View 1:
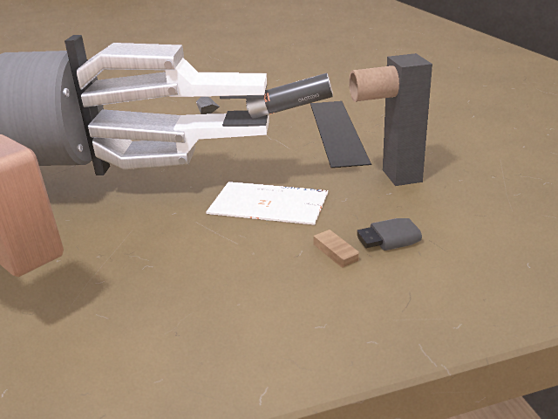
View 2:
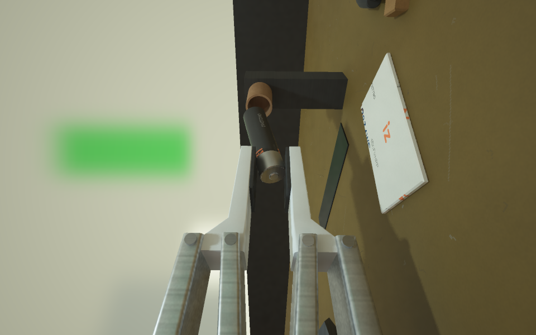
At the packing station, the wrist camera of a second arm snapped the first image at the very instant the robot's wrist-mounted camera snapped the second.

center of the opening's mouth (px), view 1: (353, 86)
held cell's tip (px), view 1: (330, 84)
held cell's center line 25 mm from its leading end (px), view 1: (289, 96)
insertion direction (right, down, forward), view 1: [0.98, -0.14, 0.14]
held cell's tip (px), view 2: (254, 115)
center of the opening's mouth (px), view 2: (258, 107)
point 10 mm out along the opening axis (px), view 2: (258, 113)
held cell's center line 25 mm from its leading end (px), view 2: (262, 142)
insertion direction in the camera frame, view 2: [0.00, -0.58, 0.81]
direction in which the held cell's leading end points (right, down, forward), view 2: [-0.24, -0.74, 0.63]
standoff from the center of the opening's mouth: 14.1 mm
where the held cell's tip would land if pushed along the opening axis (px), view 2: (255, 106)
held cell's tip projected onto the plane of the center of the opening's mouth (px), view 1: (353, 82)

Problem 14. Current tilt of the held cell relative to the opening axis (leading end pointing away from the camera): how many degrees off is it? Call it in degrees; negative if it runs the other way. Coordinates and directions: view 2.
-12

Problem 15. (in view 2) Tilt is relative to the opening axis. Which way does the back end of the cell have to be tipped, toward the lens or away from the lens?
Toward the lens

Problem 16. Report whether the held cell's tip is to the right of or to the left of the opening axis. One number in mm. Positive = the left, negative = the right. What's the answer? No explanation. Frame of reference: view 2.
2.5

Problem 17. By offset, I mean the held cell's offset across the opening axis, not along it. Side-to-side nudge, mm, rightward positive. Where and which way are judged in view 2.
2.5 mm
